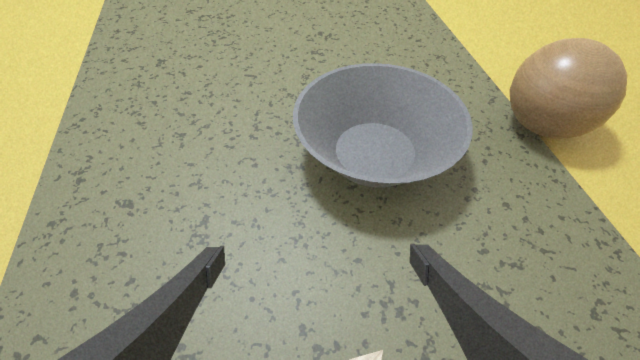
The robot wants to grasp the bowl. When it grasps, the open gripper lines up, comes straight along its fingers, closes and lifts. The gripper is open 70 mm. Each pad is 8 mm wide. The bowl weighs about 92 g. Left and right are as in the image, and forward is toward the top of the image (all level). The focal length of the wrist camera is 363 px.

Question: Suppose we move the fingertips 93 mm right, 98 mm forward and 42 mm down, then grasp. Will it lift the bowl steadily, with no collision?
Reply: No

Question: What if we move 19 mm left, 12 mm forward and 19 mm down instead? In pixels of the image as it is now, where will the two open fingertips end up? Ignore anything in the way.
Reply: (195, 249) and (355, 248)

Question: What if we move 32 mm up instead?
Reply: (203, 205) and (429, 203)

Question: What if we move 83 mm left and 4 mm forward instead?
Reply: (11, 246) and (194, 244)

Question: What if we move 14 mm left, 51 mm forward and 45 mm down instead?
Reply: (231, 210) and (356, 209)
